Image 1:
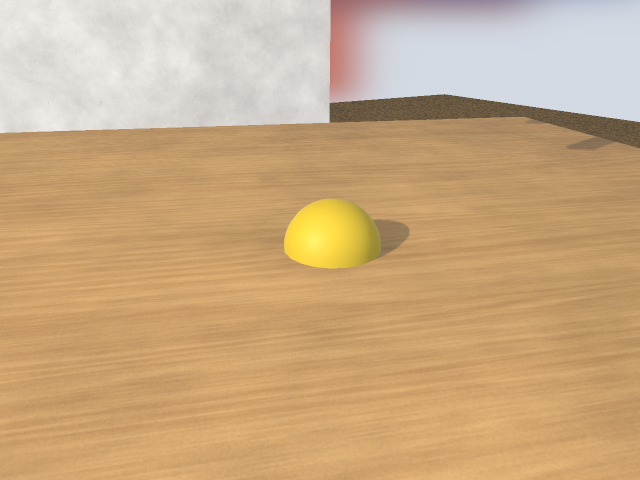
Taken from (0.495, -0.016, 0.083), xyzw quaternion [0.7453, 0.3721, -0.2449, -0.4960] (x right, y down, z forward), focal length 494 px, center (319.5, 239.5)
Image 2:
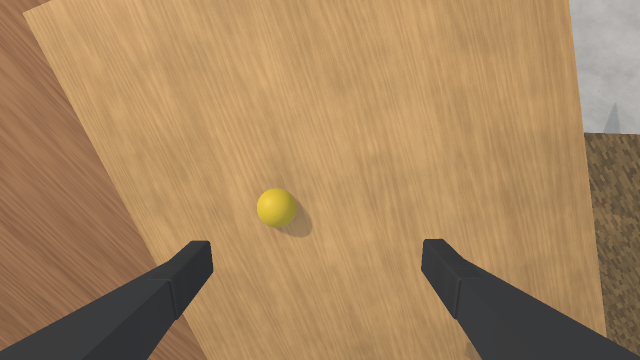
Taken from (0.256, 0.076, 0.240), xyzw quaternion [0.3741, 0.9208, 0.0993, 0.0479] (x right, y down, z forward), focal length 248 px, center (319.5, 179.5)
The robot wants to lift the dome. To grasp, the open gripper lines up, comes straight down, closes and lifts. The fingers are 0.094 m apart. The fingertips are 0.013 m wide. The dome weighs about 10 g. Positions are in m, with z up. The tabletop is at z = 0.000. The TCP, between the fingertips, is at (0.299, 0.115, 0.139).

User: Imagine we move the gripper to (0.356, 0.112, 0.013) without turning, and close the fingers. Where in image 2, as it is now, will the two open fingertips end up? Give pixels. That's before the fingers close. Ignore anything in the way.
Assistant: (228, 225) and (324, 224)

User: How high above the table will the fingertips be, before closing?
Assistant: 0.013 m

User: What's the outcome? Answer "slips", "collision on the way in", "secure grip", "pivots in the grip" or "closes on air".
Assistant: slips

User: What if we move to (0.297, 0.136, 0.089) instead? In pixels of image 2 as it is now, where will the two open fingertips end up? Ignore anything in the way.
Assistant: (271, 237) and (414, 235)

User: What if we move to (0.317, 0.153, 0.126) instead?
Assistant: (254, 312) and (431, 312)
